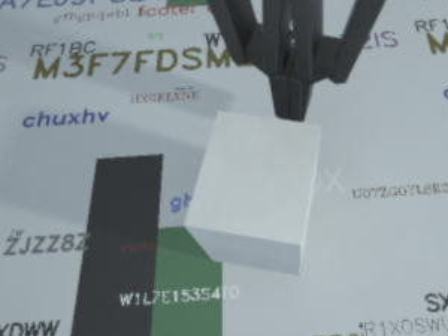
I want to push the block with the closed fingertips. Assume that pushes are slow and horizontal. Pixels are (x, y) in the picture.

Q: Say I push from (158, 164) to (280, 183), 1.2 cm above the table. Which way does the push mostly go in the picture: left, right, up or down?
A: right

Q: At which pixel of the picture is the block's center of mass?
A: (261, 199)

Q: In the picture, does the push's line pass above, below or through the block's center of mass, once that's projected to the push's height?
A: Above it

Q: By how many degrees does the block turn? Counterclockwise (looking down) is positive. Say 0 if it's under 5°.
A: -58
